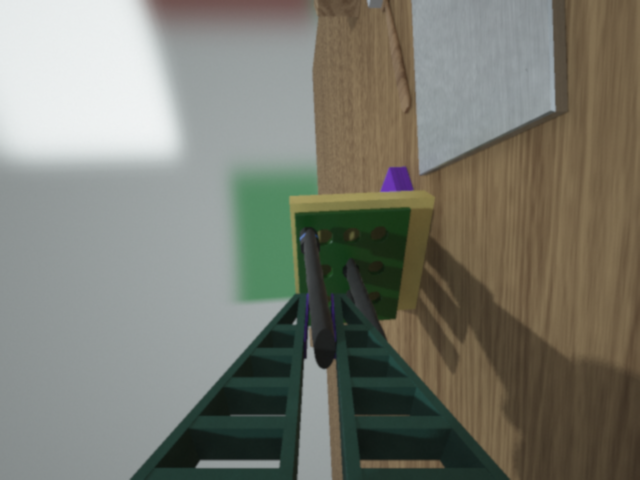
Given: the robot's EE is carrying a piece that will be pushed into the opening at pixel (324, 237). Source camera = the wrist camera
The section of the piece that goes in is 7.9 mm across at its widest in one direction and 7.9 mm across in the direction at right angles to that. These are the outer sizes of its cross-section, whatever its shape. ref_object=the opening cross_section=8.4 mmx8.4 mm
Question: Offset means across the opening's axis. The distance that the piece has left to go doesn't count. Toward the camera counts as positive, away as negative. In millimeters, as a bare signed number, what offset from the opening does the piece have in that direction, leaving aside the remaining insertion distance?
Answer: 6.5
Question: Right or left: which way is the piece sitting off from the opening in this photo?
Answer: left
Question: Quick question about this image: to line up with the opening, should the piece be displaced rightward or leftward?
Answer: It should be displaced rightward.
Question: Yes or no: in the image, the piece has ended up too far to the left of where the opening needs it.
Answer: Yes
